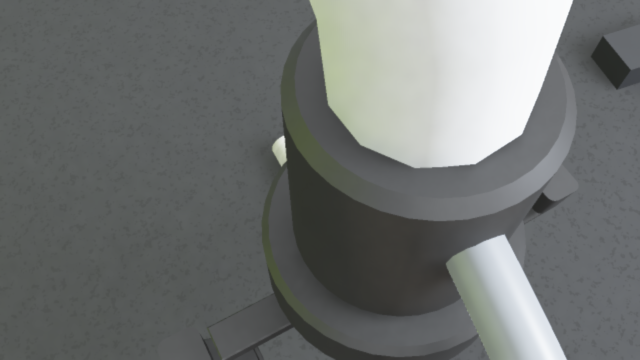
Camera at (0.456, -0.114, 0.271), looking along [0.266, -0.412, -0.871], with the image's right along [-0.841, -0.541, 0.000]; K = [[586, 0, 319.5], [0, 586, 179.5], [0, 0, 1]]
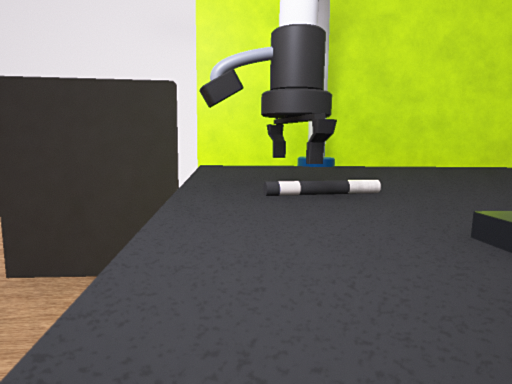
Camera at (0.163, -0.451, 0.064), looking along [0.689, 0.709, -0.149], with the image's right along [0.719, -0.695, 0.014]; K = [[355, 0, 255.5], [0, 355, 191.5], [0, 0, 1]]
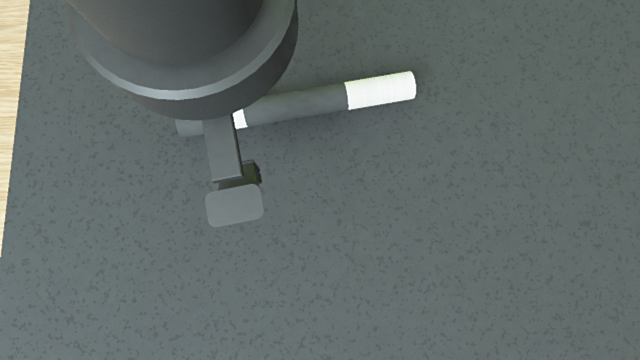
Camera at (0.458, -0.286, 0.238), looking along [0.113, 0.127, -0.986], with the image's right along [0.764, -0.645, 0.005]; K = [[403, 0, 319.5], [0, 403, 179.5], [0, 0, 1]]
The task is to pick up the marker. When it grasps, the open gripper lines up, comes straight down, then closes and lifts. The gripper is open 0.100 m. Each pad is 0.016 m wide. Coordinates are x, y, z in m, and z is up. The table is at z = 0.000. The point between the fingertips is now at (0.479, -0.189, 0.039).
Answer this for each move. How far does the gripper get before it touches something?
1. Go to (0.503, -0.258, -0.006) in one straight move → About 0.076 m
